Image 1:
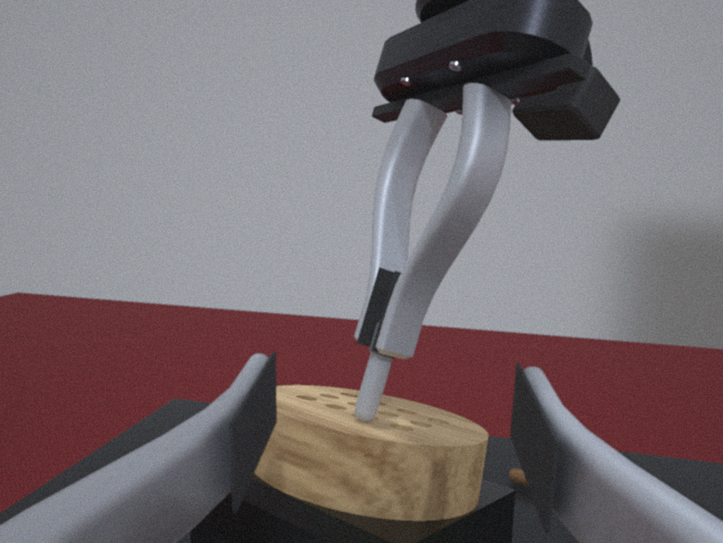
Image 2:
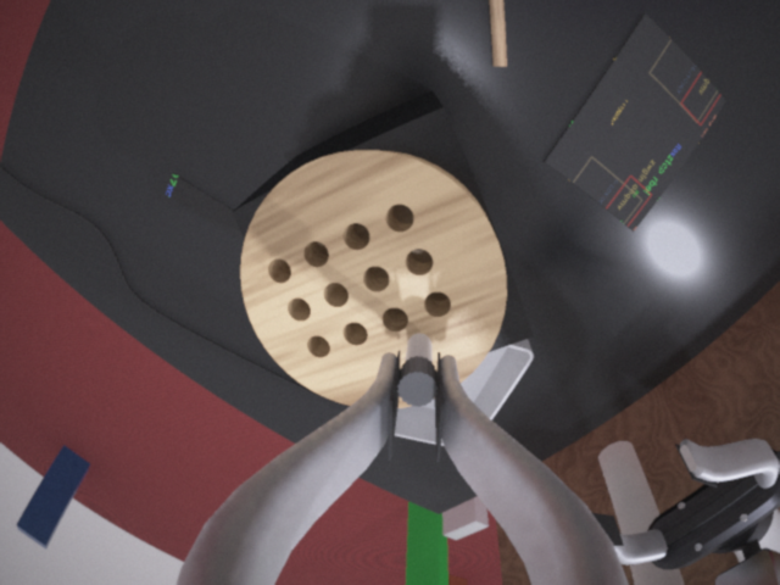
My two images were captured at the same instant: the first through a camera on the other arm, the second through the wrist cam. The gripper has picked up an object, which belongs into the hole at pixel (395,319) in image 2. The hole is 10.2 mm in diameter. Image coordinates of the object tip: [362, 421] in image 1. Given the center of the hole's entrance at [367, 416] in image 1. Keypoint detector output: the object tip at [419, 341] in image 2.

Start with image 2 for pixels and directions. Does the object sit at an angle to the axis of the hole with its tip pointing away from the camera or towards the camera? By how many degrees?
Away, 6°
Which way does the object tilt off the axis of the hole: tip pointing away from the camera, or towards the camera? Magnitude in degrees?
Away, 6°
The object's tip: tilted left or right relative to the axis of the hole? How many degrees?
Left, 3°
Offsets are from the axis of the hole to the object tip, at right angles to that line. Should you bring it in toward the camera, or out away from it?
In toward the camera
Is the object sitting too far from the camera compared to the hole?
Yes
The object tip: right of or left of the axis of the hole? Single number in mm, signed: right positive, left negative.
11.4
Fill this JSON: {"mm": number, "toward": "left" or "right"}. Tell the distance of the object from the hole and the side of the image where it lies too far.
{"mm": 11.4, "toward": "right"}
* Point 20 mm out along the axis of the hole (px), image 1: [374, 371]
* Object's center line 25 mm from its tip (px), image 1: [379, 363]
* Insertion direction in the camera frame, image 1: [-0.17, 0.98, -0.05]
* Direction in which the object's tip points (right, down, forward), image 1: [-0.29, 0.96, -0.03]
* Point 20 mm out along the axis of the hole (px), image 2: [386, 342]
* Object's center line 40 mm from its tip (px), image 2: [417, 388]
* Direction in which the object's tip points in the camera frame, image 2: [0.07, -0.23, 0.97]
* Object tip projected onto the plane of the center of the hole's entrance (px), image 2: [419, 341]
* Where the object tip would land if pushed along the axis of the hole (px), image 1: [362, 422]
